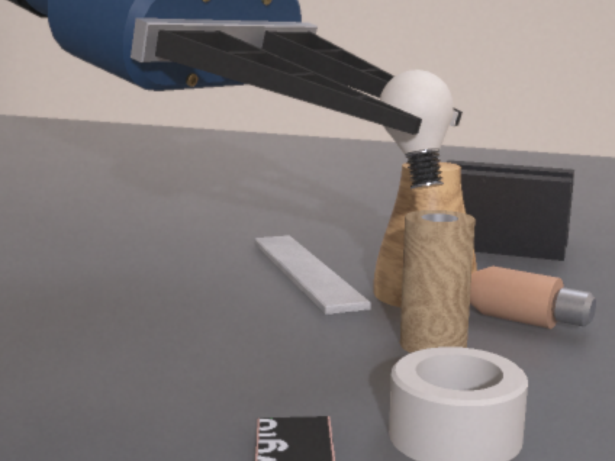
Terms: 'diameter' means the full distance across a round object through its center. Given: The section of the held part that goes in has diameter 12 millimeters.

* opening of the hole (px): (439, 217)
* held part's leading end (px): (427, 187)
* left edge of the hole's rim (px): (421, 216)
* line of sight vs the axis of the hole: 77°
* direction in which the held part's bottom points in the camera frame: [0.14, 0.99, -0.01]
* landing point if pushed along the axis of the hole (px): (425, 215)
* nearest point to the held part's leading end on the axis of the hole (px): (441, 188)
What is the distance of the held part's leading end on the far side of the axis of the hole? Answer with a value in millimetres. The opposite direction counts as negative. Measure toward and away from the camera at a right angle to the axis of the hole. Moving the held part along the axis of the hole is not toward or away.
2
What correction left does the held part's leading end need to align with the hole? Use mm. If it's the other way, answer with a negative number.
-5
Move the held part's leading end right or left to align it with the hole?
right
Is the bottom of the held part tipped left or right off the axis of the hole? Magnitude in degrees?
right, 11°
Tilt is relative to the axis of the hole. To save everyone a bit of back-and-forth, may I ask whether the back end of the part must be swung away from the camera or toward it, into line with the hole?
Toward
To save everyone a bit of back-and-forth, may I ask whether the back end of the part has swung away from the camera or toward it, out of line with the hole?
Away
